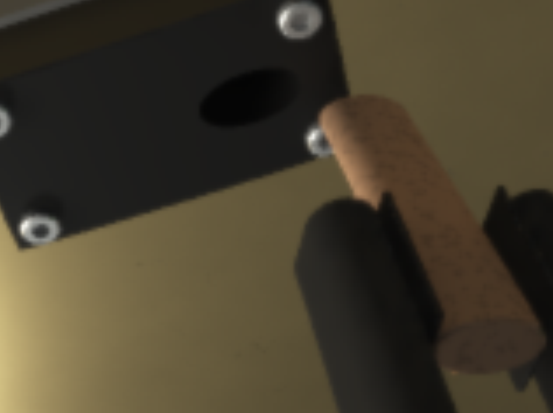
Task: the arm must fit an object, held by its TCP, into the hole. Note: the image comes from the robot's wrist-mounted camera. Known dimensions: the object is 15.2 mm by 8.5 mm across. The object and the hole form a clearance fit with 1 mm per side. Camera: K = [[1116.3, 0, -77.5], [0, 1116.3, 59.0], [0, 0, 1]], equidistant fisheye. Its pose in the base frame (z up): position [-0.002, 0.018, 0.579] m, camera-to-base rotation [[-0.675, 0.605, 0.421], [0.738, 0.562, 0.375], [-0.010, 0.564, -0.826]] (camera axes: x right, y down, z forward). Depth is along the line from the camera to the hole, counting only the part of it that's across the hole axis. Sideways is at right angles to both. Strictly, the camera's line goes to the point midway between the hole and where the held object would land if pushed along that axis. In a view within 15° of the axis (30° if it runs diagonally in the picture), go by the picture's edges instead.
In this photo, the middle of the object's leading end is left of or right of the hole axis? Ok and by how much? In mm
15.5 mm right

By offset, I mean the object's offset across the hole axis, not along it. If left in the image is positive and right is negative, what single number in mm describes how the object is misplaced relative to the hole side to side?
-15.5 mm

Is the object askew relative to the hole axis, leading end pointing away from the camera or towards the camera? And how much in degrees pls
11 deg away

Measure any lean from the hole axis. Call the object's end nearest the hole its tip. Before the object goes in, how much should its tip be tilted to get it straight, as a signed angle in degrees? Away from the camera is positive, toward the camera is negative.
-11°

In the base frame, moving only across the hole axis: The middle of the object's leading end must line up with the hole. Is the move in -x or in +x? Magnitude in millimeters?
11.6 mm +x

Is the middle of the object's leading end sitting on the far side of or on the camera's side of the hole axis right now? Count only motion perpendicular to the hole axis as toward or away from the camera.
far side

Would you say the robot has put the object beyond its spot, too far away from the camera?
Yes

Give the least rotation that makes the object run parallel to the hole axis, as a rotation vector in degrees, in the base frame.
[-10, 5, 0]

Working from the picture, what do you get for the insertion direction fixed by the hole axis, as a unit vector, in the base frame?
[0.00, 0.00, -1.00]

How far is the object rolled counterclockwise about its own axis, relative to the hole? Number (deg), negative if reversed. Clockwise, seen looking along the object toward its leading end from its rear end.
-22

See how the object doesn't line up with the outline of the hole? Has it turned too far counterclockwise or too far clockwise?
clockwise

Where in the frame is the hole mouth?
(250, 98)

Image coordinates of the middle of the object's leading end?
(363, 117)

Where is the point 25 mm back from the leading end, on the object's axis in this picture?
(408, 196)

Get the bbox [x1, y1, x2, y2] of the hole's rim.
[198, 67, 301, 127]

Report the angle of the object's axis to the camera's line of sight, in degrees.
32

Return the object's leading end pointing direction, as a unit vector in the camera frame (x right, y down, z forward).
[0.08, -0.40, 0.91]

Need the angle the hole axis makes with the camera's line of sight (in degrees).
39

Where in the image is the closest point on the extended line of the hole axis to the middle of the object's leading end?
(255, 110)

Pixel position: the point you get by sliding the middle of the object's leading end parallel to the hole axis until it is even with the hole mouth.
(357, 105)
